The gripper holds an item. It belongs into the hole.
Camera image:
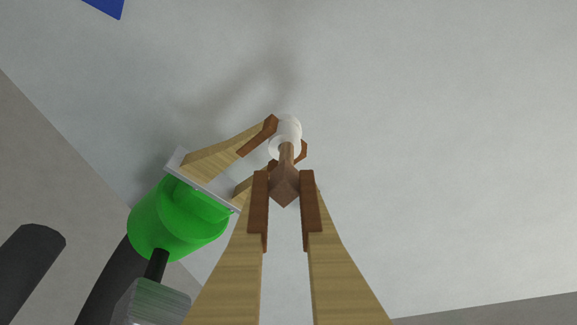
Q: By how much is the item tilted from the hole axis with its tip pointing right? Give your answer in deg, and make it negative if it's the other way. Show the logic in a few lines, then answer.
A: Tip at (287, 147)
50 mm back along its center line: (283, 189)
If it were straight, that would be at (289, 207)
The difference has a component of 4.8 px left
At about 2.17 px/mm, that's 4.8 / 2.17 = 2.2 mm
Its rear end leans asin(2.2 / 50) = 3° that way, so its tip points right
=> 3
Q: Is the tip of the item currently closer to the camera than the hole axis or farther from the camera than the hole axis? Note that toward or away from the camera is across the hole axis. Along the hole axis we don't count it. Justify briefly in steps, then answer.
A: Tip at (287, 147), hole at (284, 148)
Gap along the axis ≈ 2.7 mm
Pushed straight in, it lands at (287, 145)
Its miss has a component of 3.4 px closer to the camera
Scale that way ≈ 1.33 px/mm
Offset = 3.4 / 1.33 = 2.6 mm
=> closer
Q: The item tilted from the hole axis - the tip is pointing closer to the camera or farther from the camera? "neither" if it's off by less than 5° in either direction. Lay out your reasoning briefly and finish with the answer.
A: If it were straight, the item would be seen about 34° from end-on
It's seen about 22° from end-on
Its rear end leans 34 - 22 = 12° closer to the camera, so its tip points farther from the camera
=> farther
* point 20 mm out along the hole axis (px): (285, 168)
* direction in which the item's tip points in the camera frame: [0.03, -0.43, 0.90]
